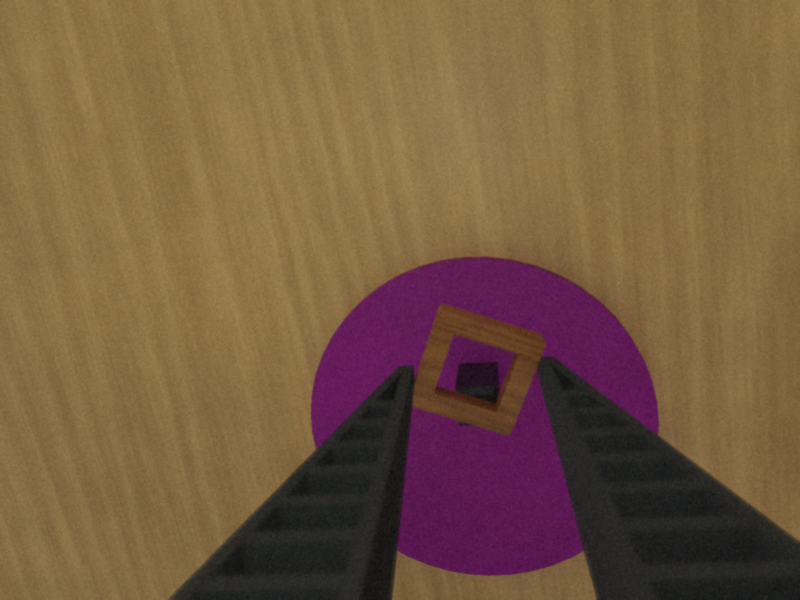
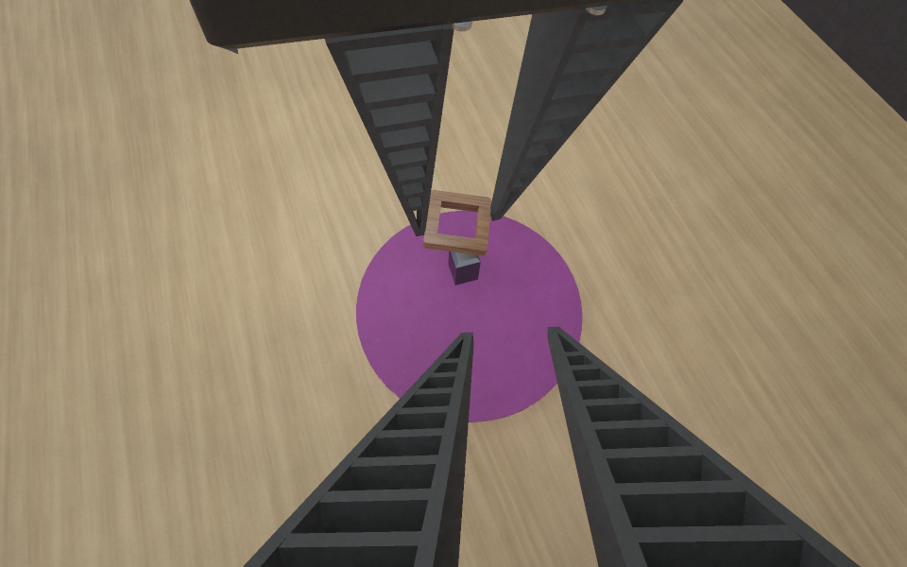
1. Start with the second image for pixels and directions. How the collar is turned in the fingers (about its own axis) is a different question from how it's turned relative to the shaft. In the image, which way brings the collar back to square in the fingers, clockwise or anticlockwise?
anticlockwise
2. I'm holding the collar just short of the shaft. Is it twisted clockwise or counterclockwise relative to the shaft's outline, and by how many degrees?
Clockwise, 22 degrees.
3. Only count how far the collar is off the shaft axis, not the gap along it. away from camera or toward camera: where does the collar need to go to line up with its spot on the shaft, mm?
toward camera, 13.0 mm
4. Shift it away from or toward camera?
Toward
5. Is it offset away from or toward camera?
Away
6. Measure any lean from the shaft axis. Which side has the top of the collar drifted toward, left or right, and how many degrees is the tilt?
Right, 4°
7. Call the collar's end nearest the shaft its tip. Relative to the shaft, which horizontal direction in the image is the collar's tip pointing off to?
Left
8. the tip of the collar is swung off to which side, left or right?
left
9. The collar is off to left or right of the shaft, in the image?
Left
